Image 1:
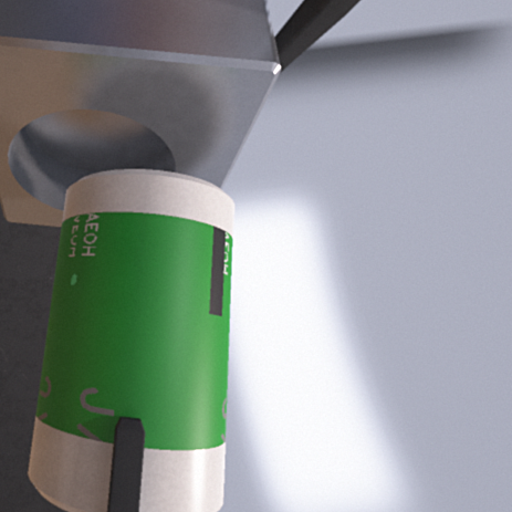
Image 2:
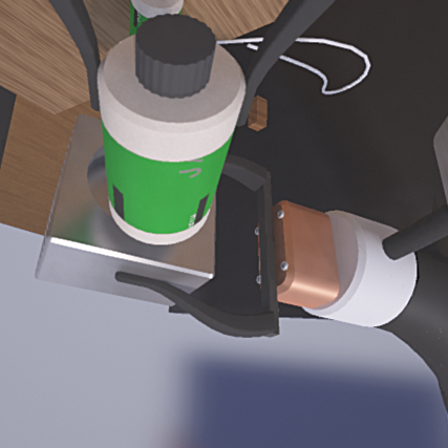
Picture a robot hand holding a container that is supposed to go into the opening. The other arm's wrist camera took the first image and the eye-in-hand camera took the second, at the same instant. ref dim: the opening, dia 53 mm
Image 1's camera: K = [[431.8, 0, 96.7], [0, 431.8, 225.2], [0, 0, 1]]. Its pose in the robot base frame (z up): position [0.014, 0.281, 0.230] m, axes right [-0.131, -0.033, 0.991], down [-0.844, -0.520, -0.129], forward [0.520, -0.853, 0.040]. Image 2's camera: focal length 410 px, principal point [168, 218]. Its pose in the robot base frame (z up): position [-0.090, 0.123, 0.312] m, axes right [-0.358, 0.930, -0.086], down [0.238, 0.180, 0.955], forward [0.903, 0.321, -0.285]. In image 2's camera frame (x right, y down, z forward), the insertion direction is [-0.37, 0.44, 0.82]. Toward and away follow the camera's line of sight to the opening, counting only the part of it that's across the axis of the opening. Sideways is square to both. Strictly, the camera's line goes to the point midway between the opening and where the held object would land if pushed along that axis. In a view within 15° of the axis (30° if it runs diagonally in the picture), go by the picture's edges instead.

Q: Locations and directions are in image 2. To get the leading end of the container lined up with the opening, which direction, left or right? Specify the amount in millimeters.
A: left, 14 mm
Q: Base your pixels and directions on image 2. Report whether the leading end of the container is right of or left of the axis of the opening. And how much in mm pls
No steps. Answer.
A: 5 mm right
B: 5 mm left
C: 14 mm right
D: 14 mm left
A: C
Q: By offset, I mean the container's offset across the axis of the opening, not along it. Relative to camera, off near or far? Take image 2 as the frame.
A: Near
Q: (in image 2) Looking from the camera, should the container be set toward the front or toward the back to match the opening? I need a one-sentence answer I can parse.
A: It should be set toward the back.
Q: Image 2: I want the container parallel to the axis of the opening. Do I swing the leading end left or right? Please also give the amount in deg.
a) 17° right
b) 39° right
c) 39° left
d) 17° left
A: d
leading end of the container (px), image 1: [148, 197]
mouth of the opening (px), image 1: [91, 171]
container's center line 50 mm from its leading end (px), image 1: [132, 381]
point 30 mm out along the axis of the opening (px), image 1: [81, 255]
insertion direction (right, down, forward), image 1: [0.09, -0.85, 0.52]
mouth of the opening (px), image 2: [138, 181]
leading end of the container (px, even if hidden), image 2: [159, 201]
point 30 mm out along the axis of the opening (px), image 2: [159, 147]
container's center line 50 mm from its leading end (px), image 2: [167, 127]
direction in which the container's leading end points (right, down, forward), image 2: [-0.07, 0.51, 0.86]
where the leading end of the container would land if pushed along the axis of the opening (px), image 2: [150, 214]
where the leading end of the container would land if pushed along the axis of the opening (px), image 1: [149, 160]
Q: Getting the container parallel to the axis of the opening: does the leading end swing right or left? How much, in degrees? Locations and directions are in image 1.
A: left, 1°
